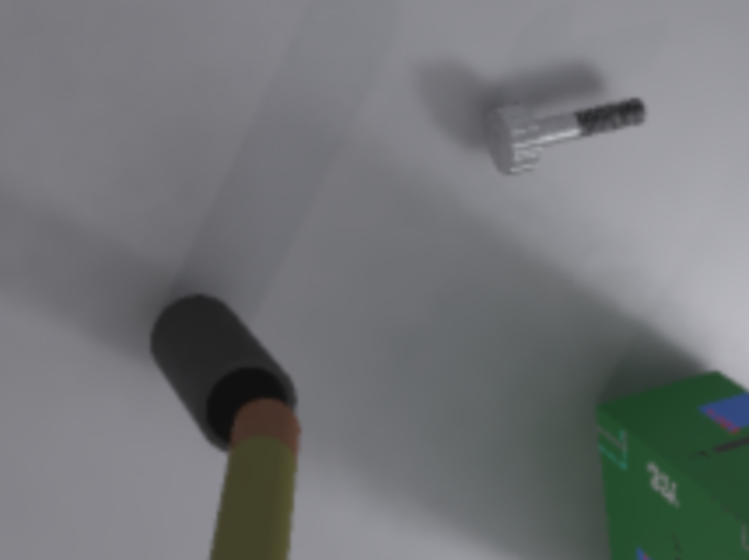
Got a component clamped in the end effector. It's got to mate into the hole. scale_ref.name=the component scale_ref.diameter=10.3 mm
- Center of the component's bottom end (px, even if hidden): (267, 427)
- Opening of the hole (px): (247, 407)
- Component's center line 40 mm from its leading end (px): (250, 547)
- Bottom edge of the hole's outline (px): (246, 445)
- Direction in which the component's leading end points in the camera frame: [0.10, -0.34, 0.93]
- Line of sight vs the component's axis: 24 degrees
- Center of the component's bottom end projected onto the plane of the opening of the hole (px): (251, 406)
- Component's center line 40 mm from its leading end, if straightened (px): (355, 542)
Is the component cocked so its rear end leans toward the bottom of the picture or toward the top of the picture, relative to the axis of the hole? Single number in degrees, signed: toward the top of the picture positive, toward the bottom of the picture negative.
0
